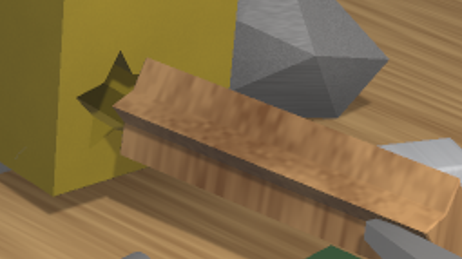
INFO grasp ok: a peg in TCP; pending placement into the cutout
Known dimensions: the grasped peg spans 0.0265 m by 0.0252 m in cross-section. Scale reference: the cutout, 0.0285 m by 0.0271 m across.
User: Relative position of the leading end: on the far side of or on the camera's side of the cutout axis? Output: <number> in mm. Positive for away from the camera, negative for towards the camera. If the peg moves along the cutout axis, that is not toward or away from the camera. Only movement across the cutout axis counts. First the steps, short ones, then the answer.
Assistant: Leading end at (141, 105), cutout at (116, 101)
Gap along the axis ≈ 10.1 mm
Pushed straight in, it lands at (117, 91)
Its miss has a component of 4.5 px towards the camera
Scale that way ≈ 2.61 px/mm
Offset = 4.5 / 2.61 = 1.7 mm
So: -1.7

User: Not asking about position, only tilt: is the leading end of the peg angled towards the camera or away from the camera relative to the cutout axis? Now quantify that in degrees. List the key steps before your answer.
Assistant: Leading end at (141, 105)
50 mm back along its center line: (297, 168)
If it were straight, that would be at (269, 180)
The difference has a component of 21.3 px away from the camera
At about 2.55 px/mm, that's 21.3 / 2.55 = 8.4 mm
Its back end leans asin(8.4 / 50) = 10° that way, so its leading end points towards the camera
So: Towards, 10°

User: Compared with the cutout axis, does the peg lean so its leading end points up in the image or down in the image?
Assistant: Down

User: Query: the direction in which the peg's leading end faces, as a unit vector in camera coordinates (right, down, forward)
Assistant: [-0.76, -0.36, 0.54]
